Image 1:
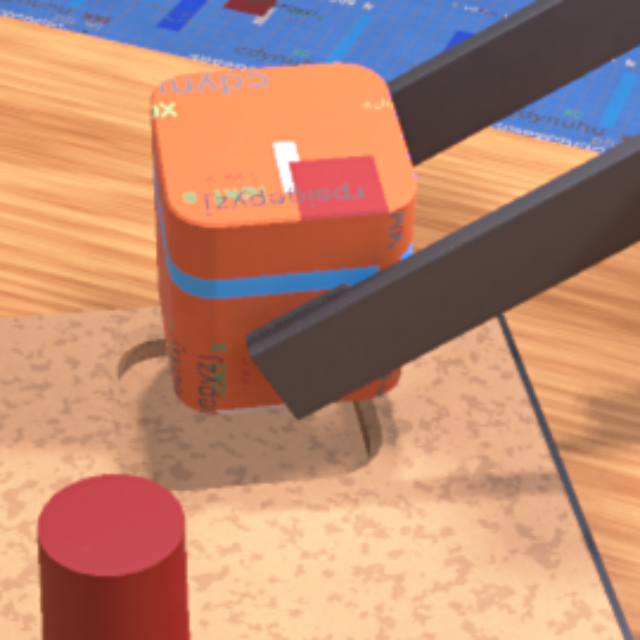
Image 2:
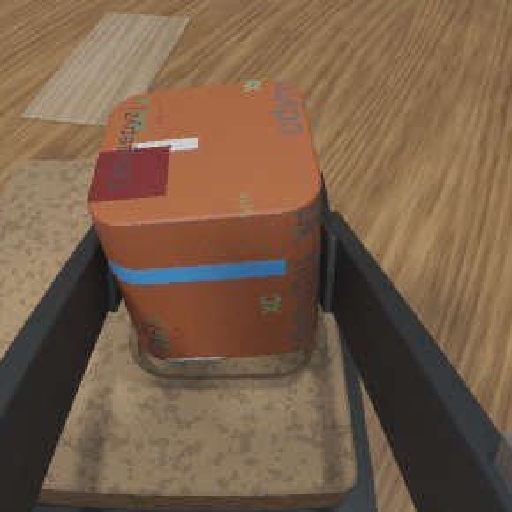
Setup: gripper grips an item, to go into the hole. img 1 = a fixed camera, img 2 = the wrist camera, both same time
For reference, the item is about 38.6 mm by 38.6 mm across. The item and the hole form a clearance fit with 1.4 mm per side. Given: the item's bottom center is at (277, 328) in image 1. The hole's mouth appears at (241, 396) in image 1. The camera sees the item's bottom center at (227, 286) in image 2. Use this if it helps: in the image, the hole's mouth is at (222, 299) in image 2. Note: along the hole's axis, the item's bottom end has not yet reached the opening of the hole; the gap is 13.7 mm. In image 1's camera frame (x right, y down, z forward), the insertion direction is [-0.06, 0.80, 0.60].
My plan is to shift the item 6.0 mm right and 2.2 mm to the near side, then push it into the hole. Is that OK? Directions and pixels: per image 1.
No. That move goes the wrong way. Tilt the item's upper end 6 degrees to the far side, pivoting on its bottom. Shift the item 6.0 mm left and 2.2 mm to the near side. Then push it straight in.
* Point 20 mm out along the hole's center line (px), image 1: (242, 305)
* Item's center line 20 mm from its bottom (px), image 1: (279, 240)
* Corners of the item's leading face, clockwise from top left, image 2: (152, 233), (301, 221), (319, 350), (139, 361)
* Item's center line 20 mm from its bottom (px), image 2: (217, 225)
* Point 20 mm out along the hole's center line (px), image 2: (221, 247)
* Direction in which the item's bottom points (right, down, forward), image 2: [0.12, 0.71, 0.69]
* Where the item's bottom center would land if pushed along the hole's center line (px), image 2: (227, 320)
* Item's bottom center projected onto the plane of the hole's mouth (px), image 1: (276, 389)
